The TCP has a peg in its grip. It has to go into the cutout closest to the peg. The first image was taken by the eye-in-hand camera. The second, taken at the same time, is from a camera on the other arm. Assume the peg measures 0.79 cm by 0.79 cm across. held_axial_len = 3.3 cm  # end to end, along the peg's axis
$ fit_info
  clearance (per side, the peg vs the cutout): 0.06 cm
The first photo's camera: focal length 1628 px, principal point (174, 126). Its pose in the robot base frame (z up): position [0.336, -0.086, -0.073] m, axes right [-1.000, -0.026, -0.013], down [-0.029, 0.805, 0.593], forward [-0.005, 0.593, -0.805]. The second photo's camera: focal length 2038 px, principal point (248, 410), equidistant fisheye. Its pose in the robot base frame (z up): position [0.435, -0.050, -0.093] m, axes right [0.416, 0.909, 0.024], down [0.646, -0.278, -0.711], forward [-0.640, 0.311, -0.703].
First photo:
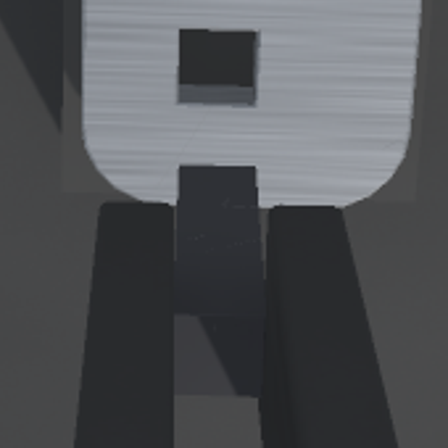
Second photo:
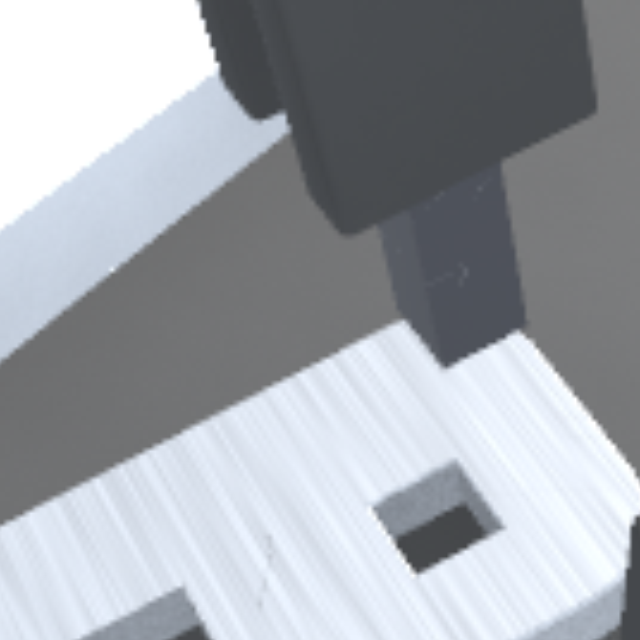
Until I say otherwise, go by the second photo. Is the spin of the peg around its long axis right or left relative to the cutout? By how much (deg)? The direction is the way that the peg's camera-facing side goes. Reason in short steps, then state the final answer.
Across its tip, its midline runs from (420, 340) to (503, 297)
Matched to the cutout, that would run from (420, 340) to (503, 297)
So it's rolled about 0°
=> 0 degrees
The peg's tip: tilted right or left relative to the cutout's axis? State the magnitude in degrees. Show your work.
Tip at (462, 318)
10 mm back along its center line: (445, 237)
If it were straight, that would be at (444, 236)
The difference has a component of 1.2 px right
At about 12.71 px/mm, that's 1.2 / 12.71 = 0.1 mm
Its tail end leans asin(0.1 / 10) = 1° that way, so its tip points left
=> left, 1 degree
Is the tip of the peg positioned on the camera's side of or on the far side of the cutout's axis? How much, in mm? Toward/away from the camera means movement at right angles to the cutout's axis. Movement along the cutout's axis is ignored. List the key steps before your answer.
The second photo: tip at (462, 318), cutout at (435, 516)
The first photo: tip at (216, 200), cutout at (217, 67)
Let g be the gap along the axis, d the offset away from the second photo's camera, and s the offset to the right in the second photo
s ≈ 6.1 mm
In the second photo it looks 15.2 mm out along the axis: 0.59 g + 0.81 d - 0.02 s = 15.2
In the first photo it looks -0.9 mm across the axis (right is positive): 0.91 d - 0.4 s = -0.9
Solving: g = 23.6 mm, d = 1.7 mm
=> far side, 1.7 mm
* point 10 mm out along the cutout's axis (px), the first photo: (219, 97)
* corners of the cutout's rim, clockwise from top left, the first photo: (179, 29), (258, 31), (254, 105), (177, 103)
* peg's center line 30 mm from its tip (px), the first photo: (217, 341)
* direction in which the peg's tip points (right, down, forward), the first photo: [0.02, -0.36, 0.93]
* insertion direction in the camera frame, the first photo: [0.01, -0.36, 0.93]
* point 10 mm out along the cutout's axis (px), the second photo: (418, 450)
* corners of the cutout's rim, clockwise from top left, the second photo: (369, 505), (454, 460), (502, 526), (414, 574)
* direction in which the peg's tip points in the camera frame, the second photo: [0.21, 0.61, 0.77]
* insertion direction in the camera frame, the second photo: [0.22, 0.61, 0.76]
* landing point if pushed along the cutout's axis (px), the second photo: (497, 486)
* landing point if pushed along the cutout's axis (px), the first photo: (212, 119)
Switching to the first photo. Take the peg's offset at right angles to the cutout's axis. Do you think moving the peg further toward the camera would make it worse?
No
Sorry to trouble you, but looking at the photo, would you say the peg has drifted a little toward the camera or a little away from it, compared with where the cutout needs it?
away
